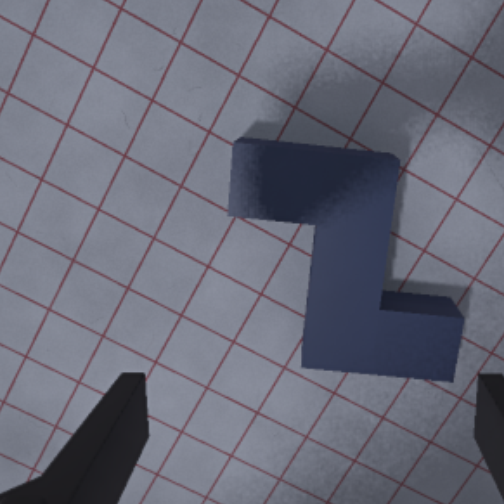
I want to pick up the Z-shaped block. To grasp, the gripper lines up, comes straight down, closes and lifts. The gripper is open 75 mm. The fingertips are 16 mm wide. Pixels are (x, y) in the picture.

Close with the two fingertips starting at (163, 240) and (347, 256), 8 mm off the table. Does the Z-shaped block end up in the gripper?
No.
